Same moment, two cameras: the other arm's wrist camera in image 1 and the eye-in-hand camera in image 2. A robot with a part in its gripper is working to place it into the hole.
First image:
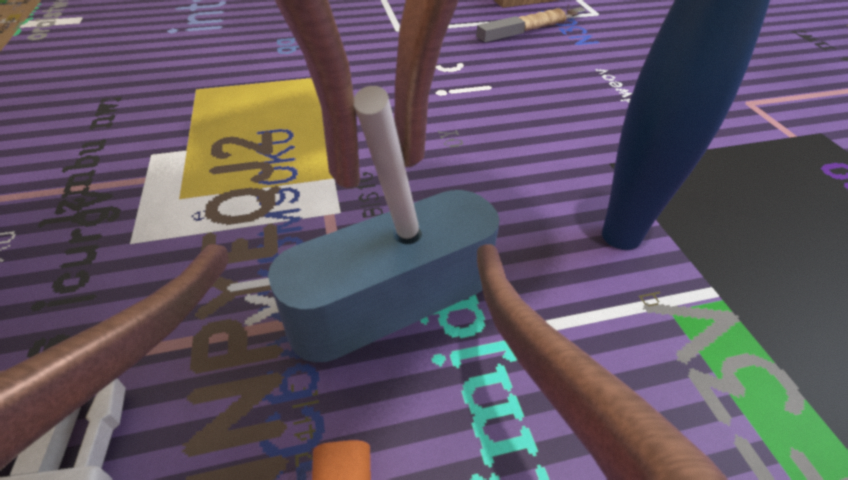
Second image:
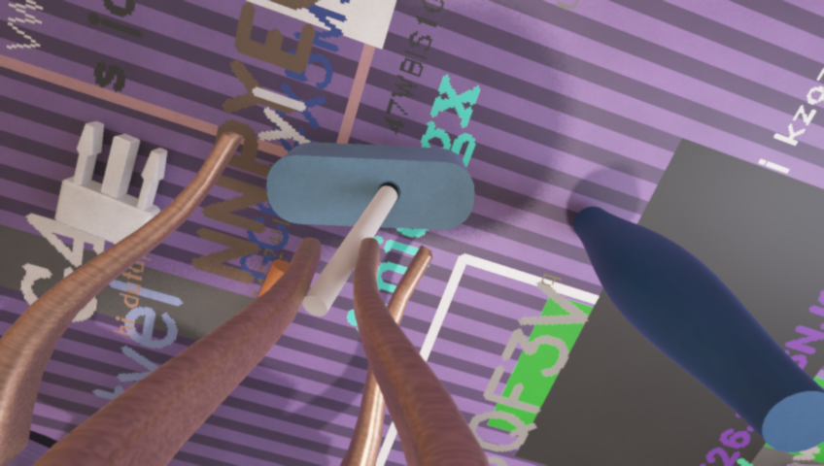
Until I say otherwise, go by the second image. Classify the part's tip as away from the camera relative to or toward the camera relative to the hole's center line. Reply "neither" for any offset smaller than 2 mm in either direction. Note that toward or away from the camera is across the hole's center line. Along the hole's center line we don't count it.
neither
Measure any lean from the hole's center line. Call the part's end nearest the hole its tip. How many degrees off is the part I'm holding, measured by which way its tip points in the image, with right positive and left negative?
13.4°
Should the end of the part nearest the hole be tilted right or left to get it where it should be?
left
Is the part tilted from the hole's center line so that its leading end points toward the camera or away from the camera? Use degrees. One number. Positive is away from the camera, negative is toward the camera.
-17.0
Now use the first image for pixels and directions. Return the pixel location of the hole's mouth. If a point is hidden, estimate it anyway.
[407, 234]
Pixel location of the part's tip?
[407, 227]
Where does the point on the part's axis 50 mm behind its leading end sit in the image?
[375, 115]
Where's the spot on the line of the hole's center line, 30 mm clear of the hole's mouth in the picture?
[406, 146]
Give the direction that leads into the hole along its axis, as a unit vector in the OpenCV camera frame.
[-0.02, 0.70, 0.71]
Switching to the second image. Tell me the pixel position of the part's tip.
[387, 194]
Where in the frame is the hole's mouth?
[388, 192]
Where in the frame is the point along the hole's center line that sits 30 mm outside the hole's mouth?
[383, 222]
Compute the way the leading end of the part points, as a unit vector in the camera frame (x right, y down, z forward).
[0.28, -0.55, 0.79]
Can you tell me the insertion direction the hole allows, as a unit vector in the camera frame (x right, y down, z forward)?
[0.00, -0.35, 0.94]
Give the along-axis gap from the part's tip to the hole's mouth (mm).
2.5 mm
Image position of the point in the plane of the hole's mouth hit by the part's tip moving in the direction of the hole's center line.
[388, 192]
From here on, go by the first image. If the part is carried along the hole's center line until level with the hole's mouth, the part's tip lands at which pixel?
[407, 234]
